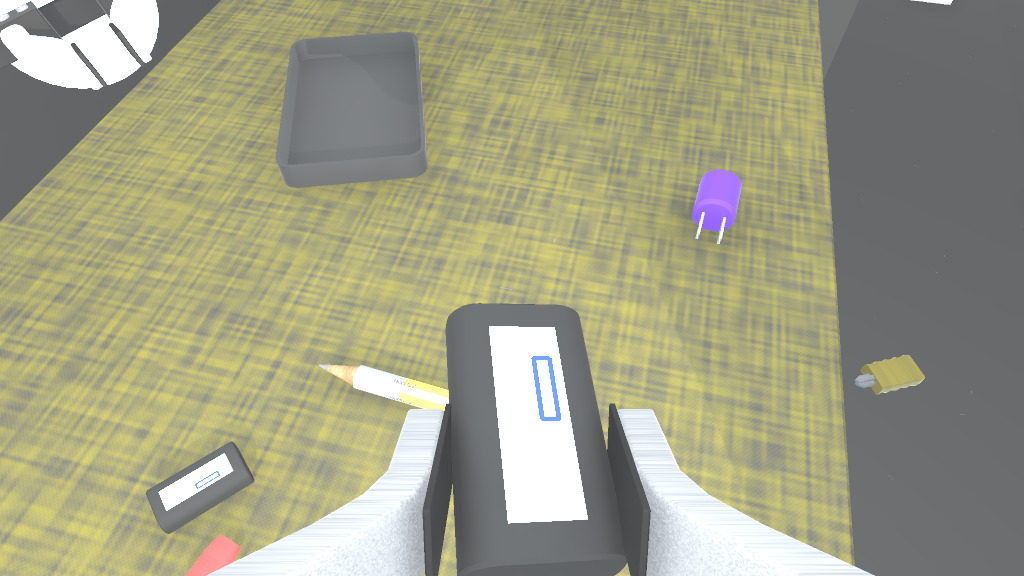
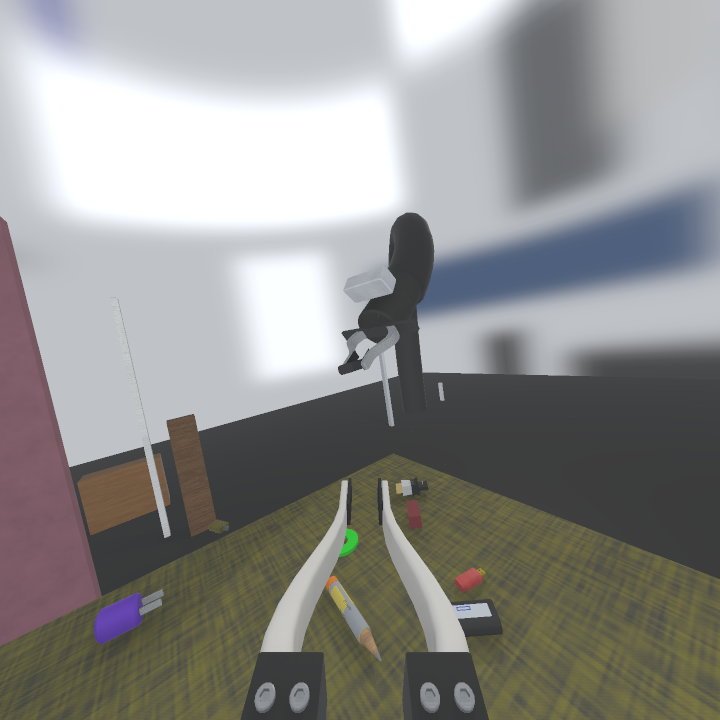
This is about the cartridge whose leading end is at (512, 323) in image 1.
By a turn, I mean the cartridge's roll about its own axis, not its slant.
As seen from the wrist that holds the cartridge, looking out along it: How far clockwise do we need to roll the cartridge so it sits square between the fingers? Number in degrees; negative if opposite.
-9.5
